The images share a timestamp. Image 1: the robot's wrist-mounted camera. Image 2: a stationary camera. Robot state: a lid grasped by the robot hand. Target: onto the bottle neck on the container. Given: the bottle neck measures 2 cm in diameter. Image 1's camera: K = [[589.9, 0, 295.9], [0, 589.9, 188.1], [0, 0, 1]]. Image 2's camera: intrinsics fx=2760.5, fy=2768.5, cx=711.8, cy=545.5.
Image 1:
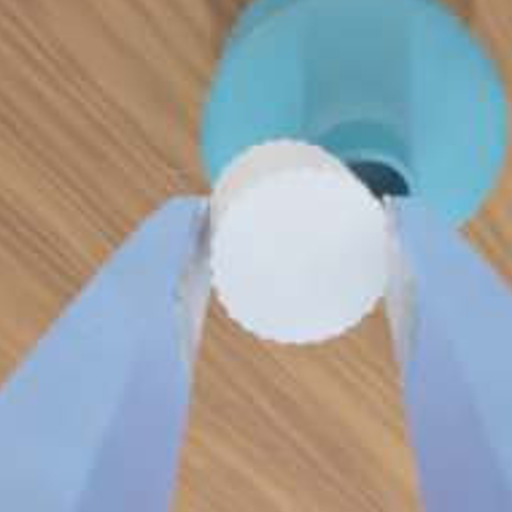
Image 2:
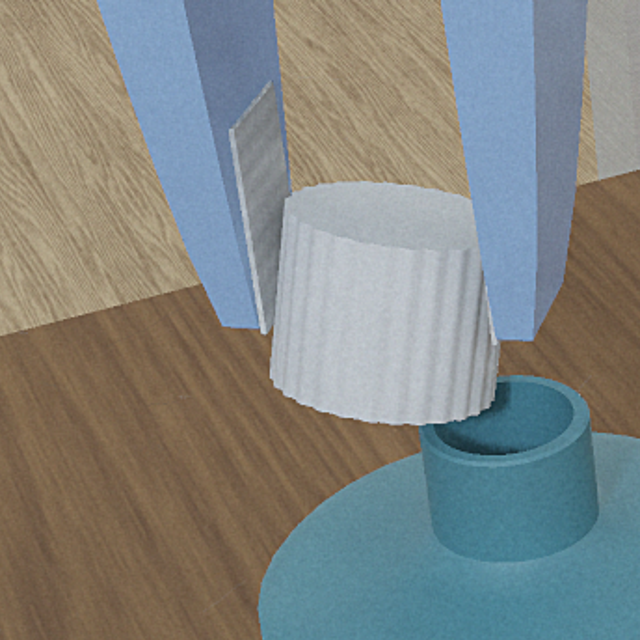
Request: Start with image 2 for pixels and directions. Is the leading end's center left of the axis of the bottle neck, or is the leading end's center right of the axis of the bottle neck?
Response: Left
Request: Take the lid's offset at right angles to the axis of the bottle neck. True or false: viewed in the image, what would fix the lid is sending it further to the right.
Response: True
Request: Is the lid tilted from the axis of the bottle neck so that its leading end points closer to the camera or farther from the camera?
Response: Closer
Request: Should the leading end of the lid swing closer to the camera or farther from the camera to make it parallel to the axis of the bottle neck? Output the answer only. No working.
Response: Farther
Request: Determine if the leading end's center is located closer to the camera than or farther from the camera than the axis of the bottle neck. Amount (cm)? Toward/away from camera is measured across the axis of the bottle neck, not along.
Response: 0.46 cm farther
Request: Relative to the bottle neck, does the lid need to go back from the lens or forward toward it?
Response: Forward toward the lens, 4.6 mm.
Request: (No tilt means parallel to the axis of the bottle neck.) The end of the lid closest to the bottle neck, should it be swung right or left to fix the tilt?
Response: It should be swung right.
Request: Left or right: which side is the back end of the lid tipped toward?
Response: Right
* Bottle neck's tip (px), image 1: (364, 201)
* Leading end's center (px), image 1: (284, 214)
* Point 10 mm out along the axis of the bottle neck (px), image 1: (370, 233)
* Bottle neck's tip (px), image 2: (503, 417)
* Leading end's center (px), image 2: (382, 384)
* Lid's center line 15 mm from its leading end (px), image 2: (395, 261)
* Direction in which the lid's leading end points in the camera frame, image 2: [-0.14, 0.92, 0.38]
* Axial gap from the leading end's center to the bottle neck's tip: 0.39 cm
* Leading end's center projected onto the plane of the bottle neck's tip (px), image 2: (386, 412)
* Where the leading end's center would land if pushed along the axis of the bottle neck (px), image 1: (284, 202)
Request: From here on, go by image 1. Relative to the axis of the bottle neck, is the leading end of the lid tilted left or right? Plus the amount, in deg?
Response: 10° left
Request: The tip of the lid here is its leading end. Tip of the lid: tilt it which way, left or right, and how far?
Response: 10° to the right
